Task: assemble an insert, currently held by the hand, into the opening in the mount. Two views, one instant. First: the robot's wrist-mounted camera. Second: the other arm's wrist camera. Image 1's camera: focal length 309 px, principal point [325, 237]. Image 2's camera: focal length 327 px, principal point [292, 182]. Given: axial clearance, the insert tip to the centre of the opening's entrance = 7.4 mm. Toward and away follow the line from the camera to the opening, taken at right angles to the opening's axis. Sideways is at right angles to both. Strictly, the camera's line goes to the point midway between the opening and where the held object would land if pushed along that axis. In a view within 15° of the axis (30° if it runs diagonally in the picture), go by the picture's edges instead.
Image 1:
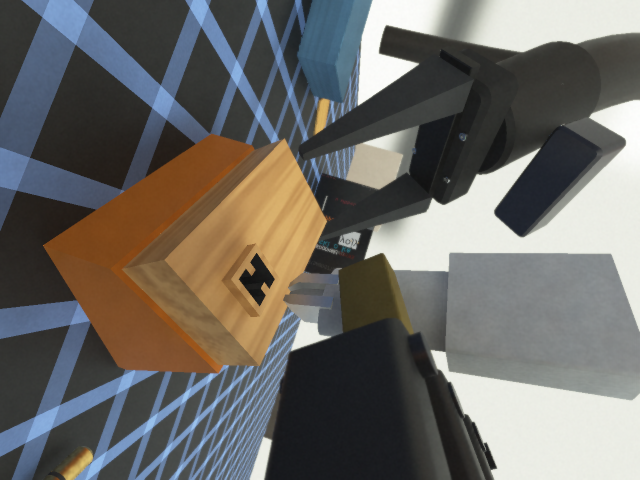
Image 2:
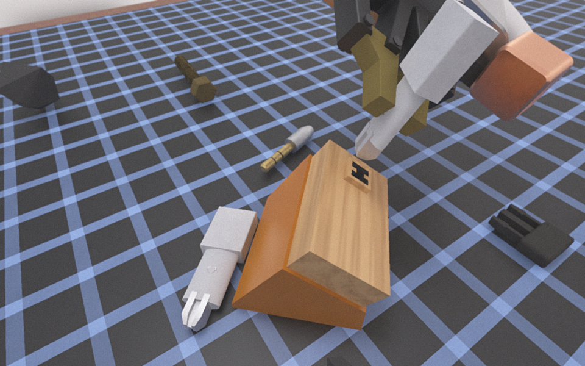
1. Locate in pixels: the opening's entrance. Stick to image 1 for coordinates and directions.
[258, 279]

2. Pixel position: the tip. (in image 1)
[290, 296]

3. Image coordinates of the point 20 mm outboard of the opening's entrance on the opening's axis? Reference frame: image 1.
[324, 269]

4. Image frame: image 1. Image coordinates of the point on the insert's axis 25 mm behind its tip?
[386, 304]

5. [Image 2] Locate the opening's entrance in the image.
[360, 173]

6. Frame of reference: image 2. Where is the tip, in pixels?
[360, 154]

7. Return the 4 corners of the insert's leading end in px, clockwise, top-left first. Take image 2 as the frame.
[355, 149], [364, 153], [366, 160], [356, 156]

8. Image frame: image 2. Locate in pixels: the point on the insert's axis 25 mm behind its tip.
[395, 110]

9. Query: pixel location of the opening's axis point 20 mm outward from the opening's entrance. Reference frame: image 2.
[392, 147]

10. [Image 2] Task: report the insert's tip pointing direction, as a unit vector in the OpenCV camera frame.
[-0.42, 0.65, 0.63]

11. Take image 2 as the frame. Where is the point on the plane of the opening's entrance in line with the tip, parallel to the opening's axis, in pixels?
[349, 164]

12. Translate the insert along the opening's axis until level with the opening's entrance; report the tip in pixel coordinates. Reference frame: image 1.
[268, 299]

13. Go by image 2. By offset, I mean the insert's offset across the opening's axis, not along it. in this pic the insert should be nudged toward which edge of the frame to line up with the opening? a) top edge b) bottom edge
b

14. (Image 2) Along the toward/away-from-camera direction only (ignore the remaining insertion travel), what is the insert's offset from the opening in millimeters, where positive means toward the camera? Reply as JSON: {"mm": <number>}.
{"mm": 2}

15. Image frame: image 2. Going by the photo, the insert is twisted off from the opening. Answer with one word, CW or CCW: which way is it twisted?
CCW

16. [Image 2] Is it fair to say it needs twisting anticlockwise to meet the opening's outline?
No

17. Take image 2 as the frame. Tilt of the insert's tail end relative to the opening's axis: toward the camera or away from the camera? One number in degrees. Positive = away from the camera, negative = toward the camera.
0

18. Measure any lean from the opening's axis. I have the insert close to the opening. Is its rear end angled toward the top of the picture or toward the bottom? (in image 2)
Top

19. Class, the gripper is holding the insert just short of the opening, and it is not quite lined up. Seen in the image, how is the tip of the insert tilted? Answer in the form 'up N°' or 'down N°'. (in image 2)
down 9°

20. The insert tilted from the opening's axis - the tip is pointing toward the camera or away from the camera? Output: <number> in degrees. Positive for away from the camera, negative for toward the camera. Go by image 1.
-3

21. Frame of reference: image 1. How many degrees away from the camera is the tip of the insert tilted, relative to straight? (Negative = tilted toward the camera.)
-3°
